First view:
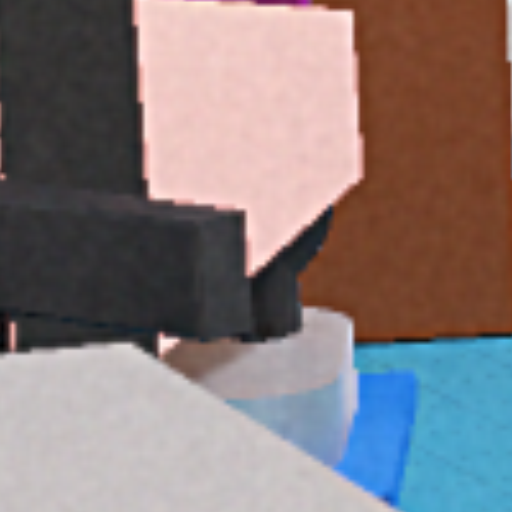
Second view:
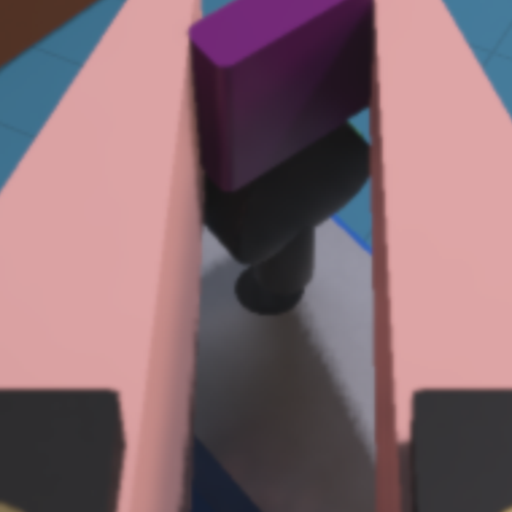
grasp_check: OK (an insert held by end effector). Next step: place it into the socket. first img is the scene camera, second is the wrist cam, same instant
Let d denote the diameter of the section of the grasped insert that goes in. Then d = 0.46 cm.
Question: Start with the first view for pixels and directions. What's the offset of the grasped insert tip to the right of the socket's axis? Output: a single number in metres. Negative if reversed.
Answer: +0.002

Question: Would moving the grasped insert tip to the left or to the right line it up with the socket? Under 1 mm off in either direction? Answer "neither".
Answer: Left

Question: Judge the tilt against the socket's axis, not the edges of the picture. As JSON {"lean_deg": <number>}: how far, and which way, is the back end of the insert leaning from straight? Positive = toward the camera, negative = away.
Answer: {"lean_deg": 7}

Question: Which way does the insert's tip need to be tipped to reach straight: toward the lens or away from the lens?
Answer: Toward the lens, by 7°.
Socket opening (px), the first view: (258,336)
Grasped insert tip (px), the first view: (277,329)
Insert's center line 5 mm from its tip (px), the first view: (270,275)
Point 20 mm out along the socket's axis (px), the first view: (247,110)
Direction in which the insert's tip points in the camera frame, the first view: [0.15, 0.97, 0.21]
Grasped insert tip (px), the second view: (283,269)
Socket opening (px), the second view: (269,288)
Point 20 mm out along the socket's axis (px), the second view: (263,96)
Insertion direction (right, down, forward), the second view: [0.00, 0.74, 0.67]
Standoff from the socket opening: 0.000 m
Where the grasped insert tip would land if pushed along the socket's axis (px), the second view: (283,273)
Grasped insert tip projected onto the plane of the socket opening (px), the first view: (277,334)
